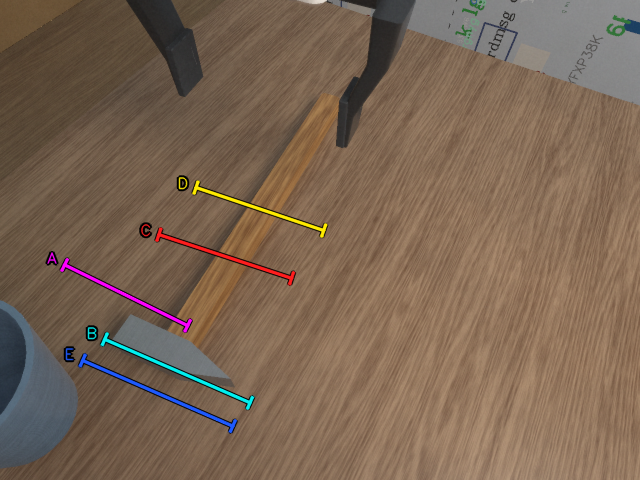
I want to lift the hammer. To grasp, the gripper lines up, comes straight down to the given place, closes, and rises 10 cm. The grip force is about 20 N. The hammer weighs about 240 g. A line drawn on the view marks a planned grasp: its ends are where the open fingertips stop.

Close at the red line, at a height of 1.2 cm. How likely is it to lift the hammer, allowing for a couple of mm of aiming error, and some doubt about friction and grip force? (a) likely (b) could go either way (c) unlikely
a
